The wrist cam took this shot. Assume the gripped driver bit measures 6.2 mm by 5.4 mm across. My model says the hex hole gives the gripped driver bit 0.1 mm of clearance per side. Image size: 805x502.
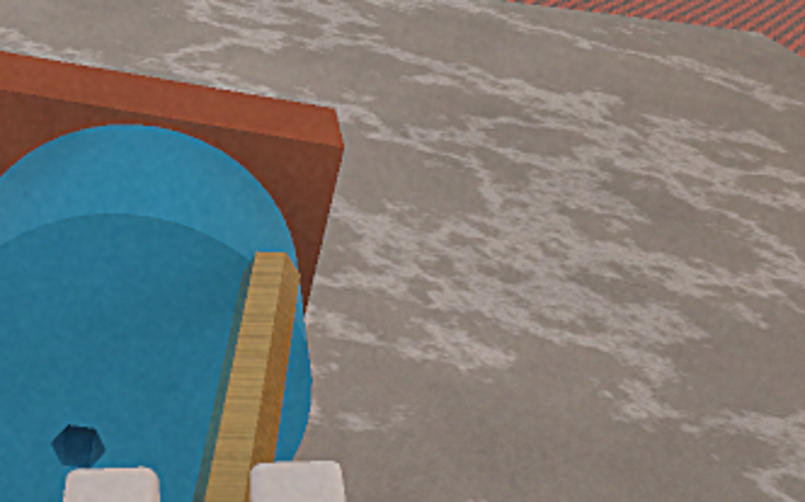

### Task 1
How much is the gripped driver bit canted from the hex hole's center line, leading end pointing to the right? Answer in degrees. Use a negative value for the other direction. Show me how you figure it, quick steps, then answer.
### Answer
Leading end at [271, 273]
30 mm back along its center line: [245, 418]
If it were straight, that would be at [284, 415]
The difference has a component of 38.9 px to the left
At about 11.13 px/mm, that's 38.9 / 11.13 = 3.5 mm
Its rear end leans asin(3.5 / 30) = 7° that way, so its leading end points to the right
Final answer: 7
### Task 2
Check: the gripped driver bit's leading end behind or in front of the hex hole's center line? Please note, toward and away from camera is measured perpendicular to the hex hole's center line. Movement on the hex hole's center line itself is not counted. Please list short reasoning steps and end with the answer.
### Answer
Leading end at [271, 273], hex hole at [78, 447]
Gap along the axis ≈ 0.5 mm
Pushed straight in, it lands at [271, 271]
Its miss has a component of 183.9 px toward the viewer
Scale that way ≈ 7.84 px/mm
Offset = 183.9 / 7.84 = 23.5 mm
Final answer: In front
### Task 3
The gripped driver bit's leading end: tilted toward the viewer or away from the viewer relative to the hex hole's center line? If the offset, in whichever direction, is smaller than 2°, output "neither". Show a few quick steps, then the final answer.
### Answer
Leading end at [271, 273]
30 mm back along its center line: [245, 418]
If it were straight, that would be at [284, 415]
The difference has a component of 5.6 px away from the viewer
At about 9.59 px/mm, that's 5.6 / 9.59 = 0.6 mm
Its rear end leans asin(0.6 / 30) = 1° that way, so its leading end points toward the viewer
Final answer: neither
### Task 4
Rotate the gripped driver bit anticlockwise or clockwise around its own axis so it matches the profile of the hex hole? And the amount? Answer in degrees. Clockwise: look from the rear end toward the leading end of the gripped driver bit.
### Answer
12° clockwise
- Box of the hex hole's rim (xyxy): [52, 425, 105, 468]
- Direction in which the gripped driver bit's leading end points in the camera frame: [0.12, -0.52, 0.85]
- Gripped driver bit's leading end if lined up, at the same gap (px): [78, 449]
